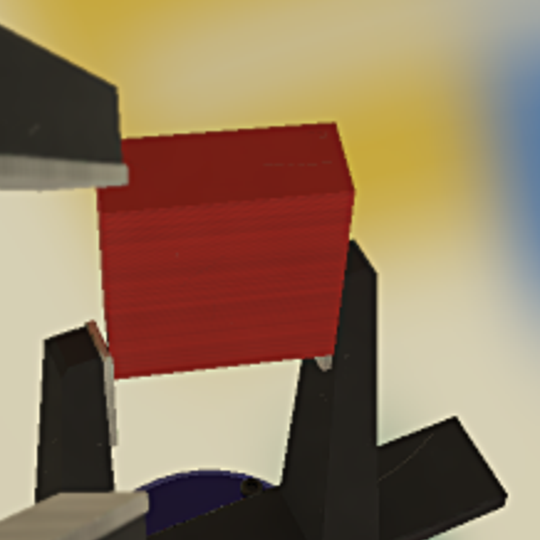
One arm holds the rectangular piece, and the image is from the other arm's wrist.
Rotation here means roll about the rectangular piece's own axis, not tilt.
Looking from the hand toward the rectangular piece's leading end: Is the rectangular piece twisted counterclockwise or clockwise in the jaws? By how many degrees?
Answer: Counterclockwise, 15°
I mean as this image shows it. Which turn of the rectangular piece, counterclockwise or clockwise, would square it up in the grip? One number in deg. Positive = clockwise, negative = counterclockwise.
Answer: -15
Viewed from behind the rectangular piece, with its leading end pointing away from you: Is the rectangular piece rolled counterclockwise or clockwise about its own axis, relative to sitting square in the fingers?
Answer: Counterclockwise
